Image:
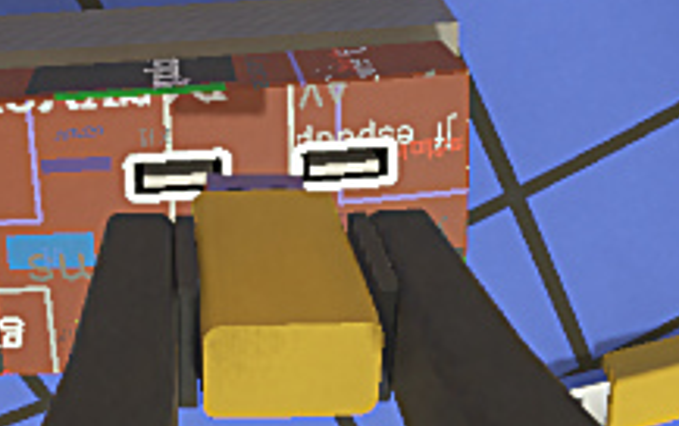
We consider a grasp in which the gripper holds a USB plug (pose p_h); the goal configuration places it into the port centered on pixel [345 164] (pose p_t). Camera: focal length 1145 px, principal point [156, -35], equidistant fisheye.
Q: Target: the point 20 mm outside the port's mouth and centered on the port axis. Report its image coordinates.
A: [371, 220]

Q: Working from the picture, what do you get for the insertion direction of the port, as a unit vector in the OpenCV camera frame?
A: [0.00, -0.17, 0.98]

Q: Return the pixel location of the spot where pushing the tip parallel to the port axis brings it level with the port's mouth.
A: [244, 153]

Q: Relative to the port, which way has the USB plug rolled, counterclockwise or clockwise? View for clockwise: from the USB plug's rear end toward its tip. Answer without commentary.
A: Clockwise

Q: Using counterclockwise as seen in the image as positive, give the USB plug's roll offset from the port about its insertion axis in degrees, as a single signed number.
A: -4

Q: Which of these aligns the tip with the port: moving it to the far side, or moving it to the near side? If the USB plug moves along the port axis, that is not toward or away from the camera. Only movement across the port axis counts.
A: Far side

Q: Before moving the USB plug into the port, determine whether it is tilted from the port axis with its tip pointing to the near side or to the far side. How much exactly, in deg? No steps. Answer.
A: 0°

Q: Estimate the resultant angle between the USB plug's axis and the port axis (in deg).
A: 0
